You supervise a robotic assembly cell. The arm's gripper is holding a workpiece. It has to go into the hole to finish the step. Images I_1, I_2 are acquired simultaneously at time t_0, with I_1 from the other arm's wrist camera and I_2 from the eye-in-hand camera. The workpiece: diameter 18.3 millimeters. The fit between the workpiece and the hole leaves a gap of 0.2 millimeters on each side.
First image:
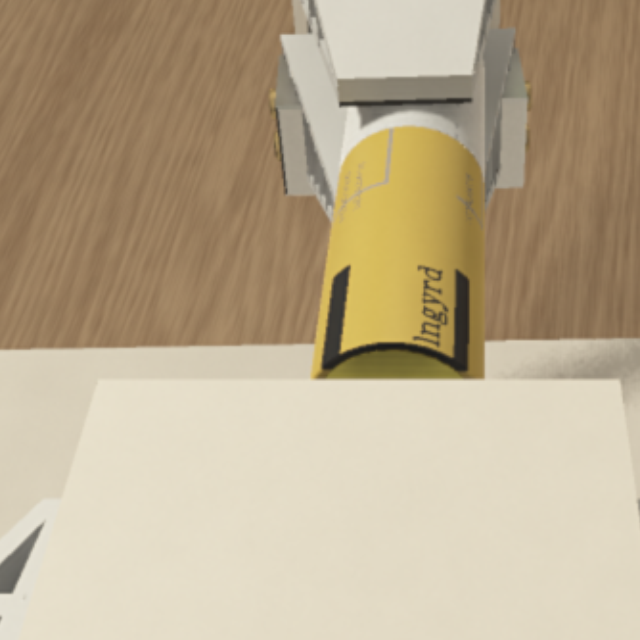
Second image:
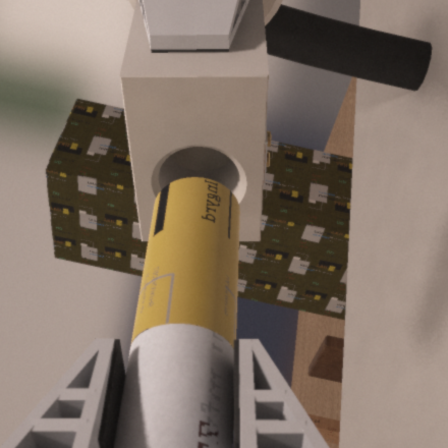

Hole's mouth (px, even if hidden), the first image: (414, 490)
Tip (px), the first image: (396, 408)
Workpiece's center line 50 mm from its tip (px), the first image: (415, 131)
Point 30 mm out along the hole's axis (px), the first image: (420, 291)
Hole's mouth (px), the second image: (199, 184)
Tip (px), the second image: (197, 209)
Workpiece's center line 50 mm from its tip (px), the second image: (176, 419)
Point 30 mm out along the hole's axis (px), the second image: (194, 281)
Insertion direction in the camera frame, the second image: [0.02, -0.72, 0.70]
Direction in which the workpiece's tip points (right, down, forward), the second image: [0.05, -0.73, 0.68]
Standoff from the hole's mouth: 11.1 mm
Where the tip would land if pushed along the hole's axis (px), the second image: (198, 176)
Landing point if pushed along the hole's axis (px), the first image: (392, 490)

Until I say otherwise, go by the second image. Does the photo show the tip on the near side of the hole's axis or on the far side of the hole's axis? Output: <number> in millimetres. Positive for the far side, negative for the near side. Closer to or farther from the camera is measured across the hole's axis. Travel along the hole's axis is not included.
-2.1

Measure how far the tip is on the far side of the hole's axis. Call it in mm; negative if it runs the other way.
-2.1

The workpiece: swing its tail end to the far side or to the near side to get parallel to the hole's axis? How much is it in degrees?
Near side, 1°

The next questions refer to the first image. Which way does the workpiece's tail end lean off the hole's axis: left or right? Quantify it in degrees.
Right, 1°

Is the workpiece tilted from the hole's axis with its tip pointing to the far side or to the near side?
Far side

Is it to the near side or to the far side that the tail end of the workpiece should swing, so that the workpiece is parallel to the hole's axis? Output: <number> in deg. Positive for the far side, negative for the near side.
+2
